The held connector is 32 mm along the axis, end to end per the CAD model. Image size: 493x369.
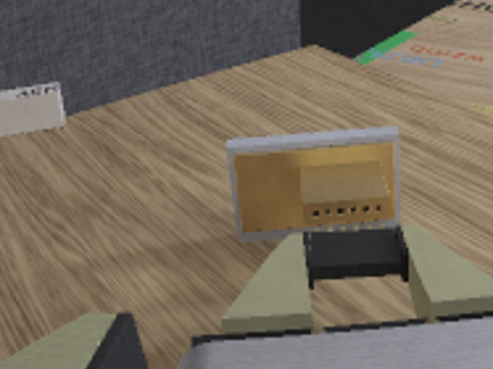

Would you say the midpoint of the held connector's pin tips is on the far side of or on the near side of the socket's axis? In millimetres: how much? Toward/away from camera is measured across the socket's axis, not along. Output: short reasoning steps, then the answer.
Leading end at [350, 227], socket at [347, 211]
Gap along the axis ≈ 13.0 mm
Pushed straight in, it lands at [346, 211]
Its miss has a component of 0.1 px to the far side
Scale that way ≈ 2.16 px/mm
Offset = 0.1 / 2.16 = 0.0 mm
Final answer: 0.0 mm
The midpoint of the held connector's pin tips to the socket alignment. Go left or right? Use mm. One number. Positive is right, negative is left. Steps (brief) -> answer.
Leading end at [350, 227], socket at [347, 211]
Gap along the axis ≈ 13.0 mm
Pushed straight in, it lands at [346, 211]
Its miss has a component of 0.3 px left
Scale that way ≈ 2.49 px/mm
Offset = 0.3 / 2.49 = 0.1 mm
Final answer: 0.1
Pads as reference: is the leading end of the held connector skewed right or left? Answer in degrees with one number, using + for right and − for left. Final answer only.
2
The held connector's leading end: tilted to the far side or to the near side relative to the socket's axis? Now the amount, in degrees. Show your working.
Leading end at [350, 227]
30 mm back along its center line: [356, 268]
If it were straight, that would be at [358, 271]
The difference has a component of 3.5 px to the near side
At about 2.33 px/mm, that's 3.5 / 2.33 = 1.5 mm
Its rear end leans asin(1.5 / 30) = 3° that way, so its leading end points to the far side
Final answer: 3° to the far side
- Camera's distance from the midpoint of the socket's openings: 31.7 cm
